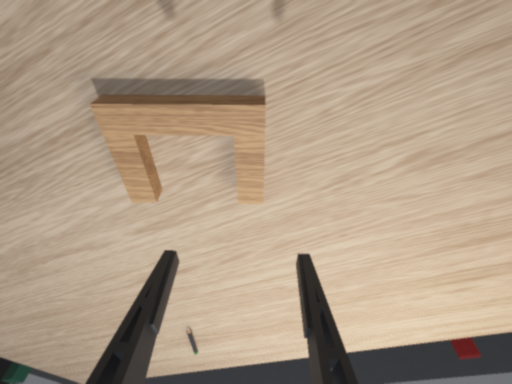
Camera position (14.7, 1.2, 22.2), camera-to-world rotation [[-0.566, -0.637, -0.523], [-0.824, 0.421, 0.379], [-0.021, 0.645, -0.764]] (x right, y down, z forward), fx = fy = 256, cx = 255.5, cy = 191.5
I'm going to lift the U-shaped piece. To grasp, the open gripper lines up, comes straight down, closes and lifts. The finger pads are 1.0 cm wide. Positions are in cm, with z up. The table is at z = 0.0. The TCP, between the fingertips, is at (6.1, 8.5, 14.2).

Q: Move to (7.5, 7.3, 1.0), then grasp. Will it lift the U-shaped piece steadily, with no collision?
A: No.

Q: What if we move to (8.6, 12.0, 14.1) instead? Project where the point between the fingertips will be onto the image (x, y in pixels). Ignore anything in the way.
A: (154, 252)

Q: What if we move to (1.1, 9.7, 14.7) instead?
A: (268, 310)

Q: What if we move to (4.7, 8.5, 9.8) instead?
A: (253, 214)

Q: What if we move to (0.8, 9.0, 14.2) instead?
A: (280, 301)

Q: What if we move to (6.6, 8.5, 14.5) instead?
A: (230, 258)

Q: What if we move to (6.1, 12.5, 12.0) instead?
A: (189, 248)

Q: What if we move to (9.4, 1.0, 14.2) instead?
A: (351, 136)

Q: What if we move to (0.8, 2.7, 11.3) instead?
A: (363, 231)
